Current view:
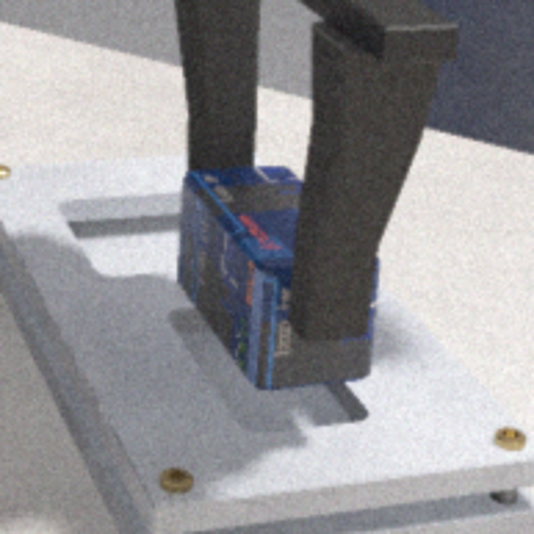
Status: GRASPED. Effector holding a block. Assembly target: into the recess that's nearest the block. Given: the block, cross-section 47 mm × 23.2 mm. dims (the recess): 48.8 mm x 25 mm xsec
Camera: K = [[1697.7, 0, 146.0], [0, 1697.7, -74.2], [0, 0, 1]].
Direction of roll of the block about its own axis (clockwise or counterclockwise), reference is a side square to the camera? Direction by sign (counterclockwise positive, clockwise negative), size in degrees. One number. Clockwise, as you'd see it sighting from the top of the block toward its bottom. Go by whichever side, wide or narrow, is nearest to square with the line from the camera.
23.0
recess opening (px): (262, 362)
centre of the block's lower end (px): (268, 327)
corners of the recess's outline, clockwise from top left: (161, 310), (277, 299), (376, 420), (246, 435)
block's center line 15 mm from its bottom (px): (273, 254)
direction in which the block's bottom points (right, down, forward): [-0.05, 0.97, 0.23]
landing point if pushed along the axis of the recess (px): (265, 360)
